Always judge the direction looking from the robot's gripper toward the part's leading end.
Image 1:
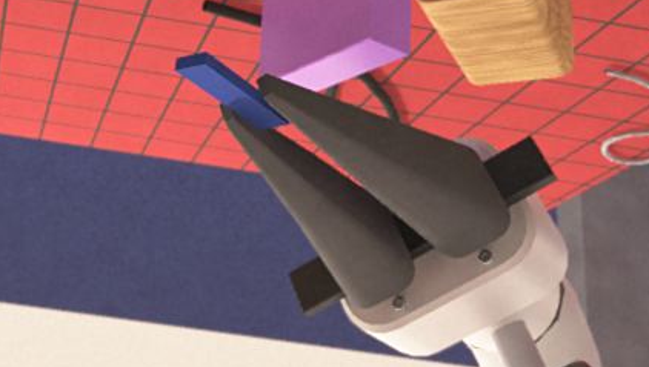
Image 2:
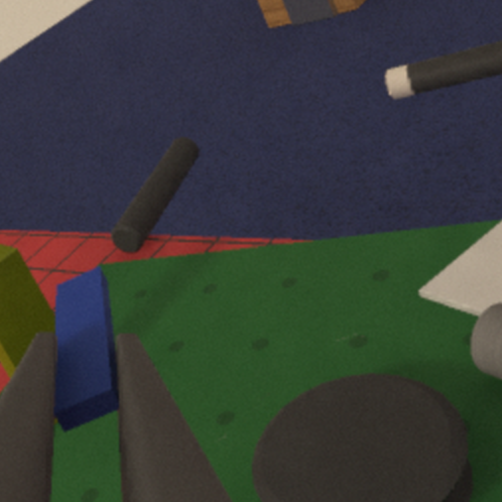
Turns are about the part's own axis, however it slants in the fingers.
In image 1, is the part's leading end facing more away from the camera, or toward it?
Toward
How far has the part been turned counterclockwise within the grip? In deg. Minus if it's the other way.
26
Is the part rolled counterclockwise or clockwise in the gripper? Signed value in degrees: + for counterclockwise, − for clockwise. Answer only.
26
